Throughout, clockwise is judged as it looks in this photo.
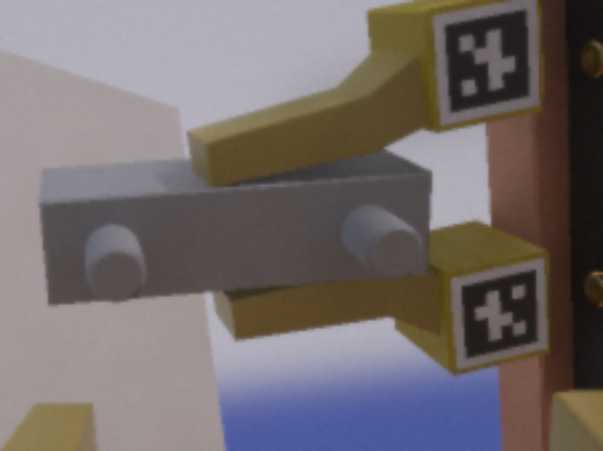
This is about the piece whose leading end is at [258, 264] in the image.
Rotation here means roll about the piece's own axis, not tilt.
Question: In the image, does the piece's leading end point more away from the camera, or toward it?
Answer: Toward
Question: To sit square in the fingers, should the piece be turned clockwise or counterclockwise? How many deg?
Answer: 7° counterclockwise
